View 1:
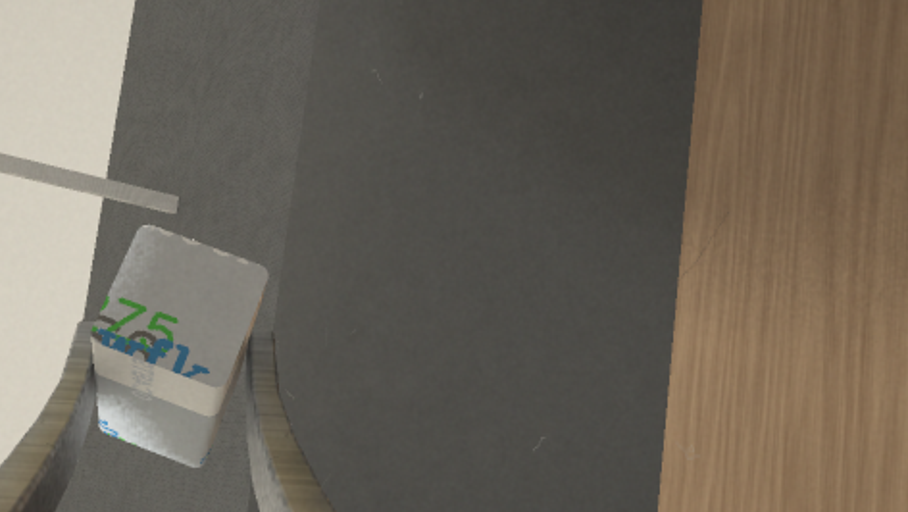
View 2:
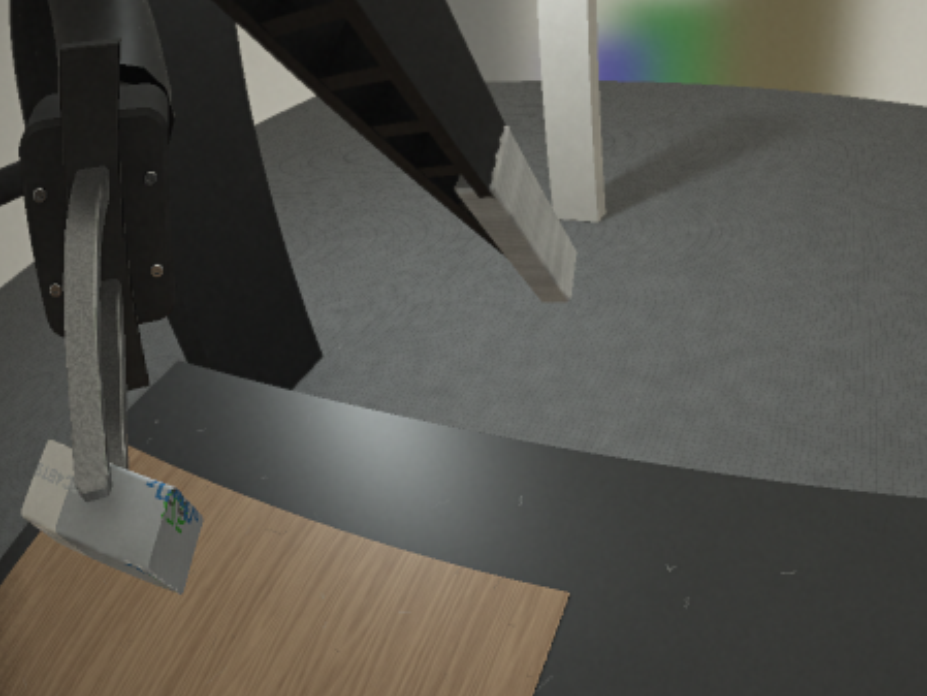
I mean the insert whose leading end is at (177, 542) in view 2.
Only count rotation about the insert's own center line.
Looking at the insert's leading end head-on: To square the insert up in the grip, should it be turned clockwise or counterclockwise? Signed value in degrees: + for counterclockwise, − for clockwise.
-18
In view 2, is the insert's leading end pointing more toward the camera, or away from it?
toward
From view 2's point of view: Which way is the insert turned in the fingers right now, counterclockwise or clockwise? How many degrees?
counterclockwise, 18°
